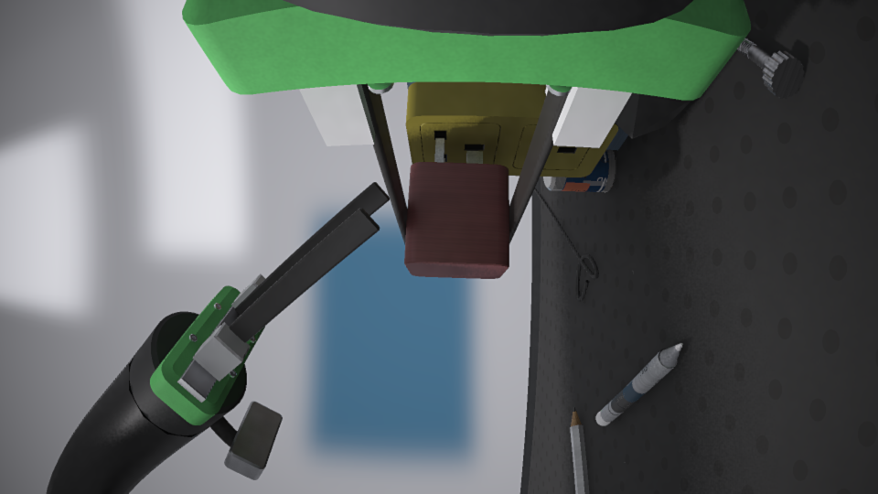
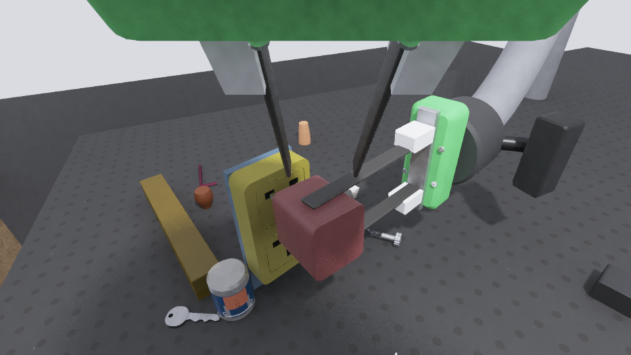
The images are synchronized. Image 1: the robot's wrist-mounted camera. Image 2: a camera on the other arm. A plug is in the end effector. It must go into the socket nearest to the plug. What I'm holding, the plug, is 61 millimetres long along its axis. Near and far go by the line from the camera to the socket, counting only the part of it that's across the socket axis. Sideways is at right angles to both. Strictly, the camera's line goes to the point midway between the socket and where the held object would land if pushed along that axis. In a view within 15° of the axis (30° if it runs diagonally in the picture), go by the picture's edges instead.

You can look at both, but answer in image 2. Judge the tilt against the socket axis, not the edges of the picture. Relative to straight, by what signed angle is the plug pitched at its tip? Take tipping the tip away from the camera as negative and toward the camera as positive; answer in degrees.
-5°
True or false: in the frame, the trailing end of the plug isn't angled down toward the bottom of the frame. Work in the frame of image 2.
False
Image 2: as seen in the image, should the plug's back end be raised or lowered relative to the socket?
it should be raised.
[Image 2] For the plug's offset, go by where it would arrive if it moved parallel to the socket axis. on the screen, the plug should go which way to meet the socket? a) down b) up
a
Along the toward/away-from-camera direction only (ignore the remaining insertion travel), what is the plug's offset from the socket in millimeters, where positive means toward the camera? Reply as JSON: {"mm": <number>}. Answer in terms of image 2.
{"mm": -1.0}
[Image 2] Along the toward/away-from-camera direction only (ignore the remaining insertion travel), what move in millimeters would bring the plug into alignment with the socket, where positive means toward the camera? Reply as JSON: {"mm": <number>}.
{"mm": 1.0}
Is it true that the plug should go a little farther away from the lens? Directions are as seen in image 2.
No
